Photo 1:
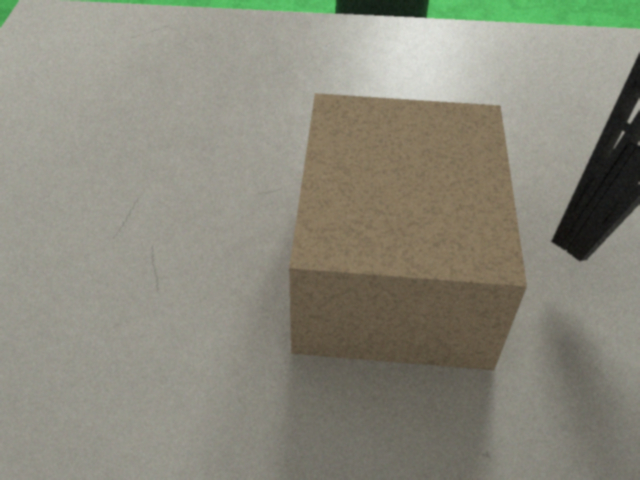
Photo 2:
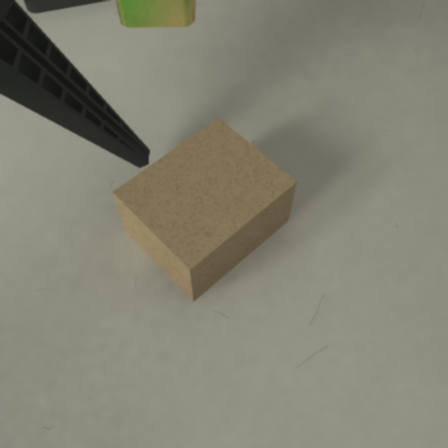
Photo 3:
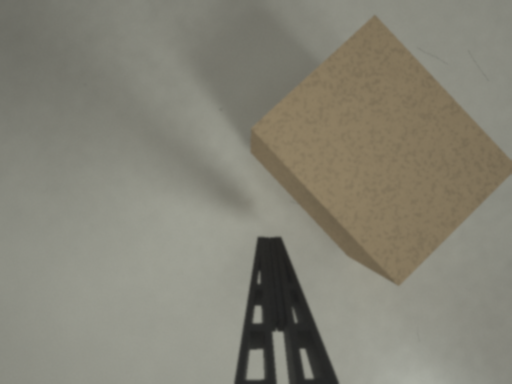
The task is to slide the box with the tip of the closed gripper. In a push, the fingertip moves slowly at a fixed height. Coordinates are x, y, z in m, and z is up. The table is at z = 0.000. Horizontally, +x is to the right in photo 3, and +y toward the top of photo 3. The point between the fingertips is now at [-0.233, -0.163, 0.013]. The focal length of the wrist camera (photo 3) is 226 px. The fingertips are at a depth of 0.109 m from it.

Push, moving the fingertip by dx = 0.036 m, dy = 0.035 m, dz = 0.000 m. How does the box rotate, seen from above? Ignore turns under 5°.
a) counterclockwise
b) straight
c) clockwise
b

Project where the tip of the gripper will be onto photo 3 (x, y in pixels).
[341, 169]

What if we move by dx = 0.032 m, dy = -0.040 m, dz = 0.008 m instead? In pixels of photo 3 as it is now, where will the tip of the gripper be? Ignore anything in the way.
[341, 333]
